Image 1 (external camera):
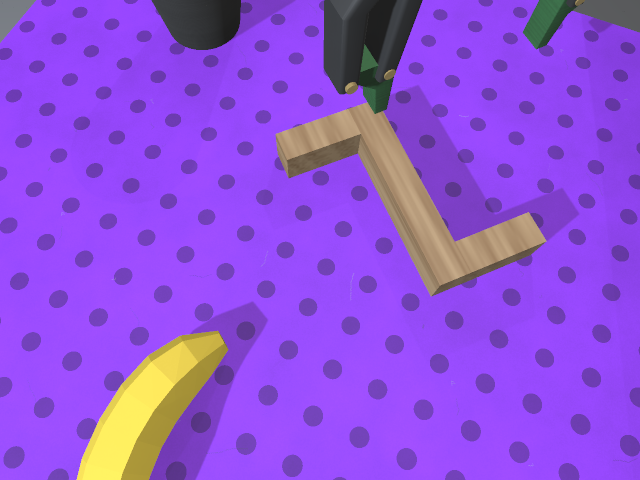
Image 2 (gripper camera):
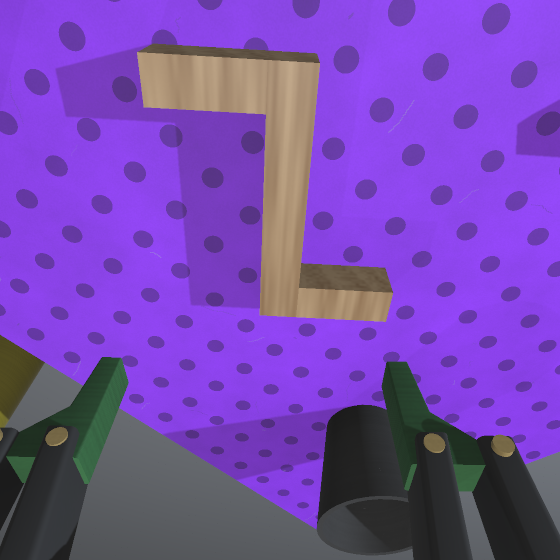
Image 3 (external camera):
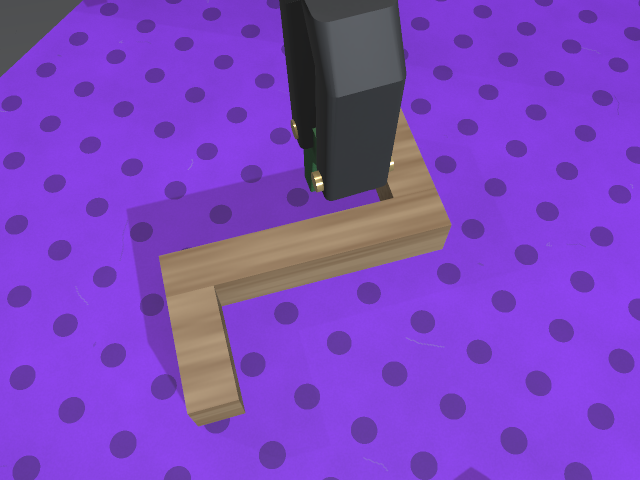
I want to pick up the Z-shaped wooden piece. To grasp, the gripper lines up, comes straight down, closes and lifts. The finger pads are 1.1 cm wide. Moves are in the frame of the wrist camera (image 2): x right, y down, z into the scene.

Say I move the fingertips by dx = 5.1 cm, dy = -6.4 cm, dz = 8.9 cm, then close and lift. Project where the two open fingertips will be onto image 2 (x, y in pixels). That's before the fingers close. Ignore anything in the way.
(294, 201) and (445, 202)

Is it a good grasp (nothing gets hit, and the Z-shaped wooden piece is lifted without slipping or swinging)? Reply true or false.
false
